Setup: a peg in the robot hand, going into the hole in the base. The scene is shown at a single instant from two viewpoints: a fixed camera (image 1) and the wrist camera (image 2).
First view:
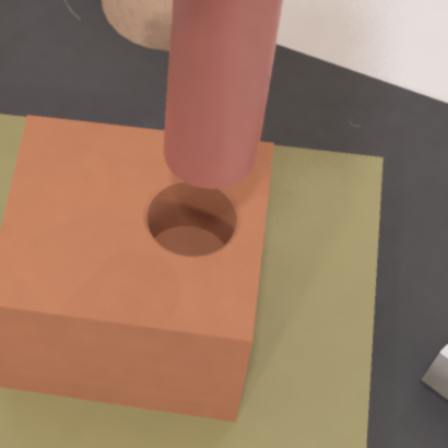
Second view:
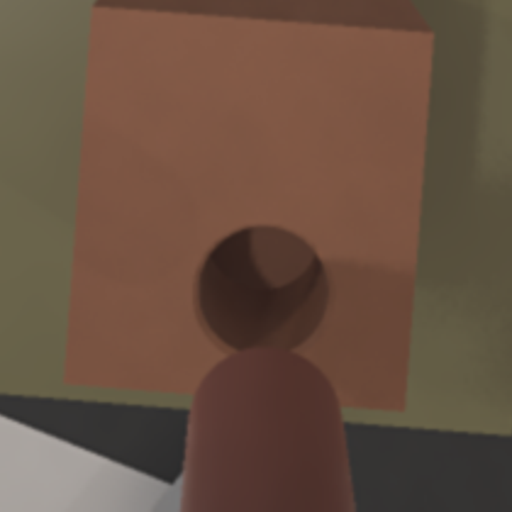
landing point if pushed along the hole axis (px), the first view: [202, 216]
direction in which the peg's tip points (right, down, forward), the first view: [0.07, 0.52, 0.85]
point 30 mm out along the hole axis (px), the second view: [265, 391]
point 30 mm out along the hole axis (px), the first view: [197, 156]
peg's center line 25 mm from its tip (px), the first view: [216, 93]
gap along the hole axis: 33.3 mm
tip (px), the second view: [265, 423]
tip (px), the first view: [210, 150]
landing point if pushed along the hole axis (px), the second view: [263, 309]
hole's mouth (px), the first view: [191, 216]
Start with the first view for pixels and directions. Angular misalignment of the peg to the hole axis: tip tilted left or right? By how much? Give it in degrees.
0 degrees
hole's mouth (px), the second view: [263, 294]
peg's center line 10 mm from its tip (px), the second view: [266, 467]
